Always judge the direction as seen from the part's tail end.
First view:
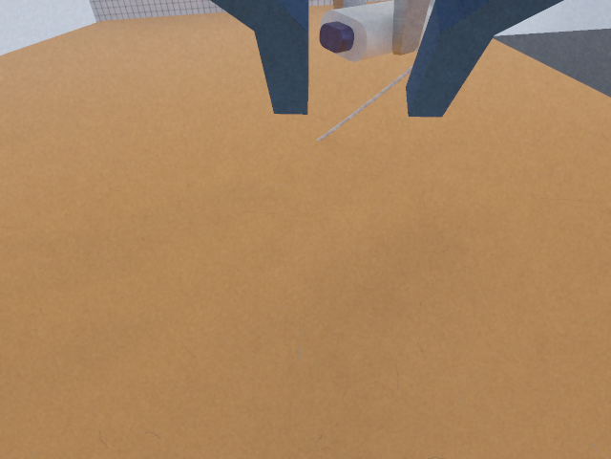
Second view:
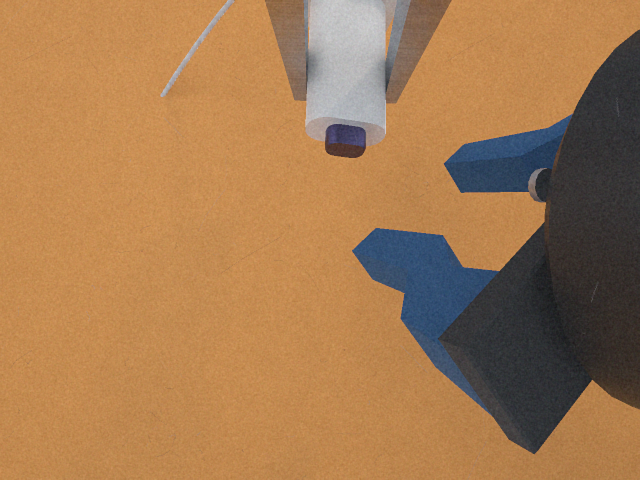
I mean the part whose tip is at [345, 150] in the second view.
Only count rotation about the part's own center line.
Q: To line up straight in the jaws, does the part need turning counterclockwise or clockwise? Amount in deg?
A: clockwise, 12 deg
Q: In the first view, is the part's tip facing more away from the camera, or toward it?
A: toward
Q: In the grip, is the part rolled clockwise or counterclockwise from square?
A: counterclockwise
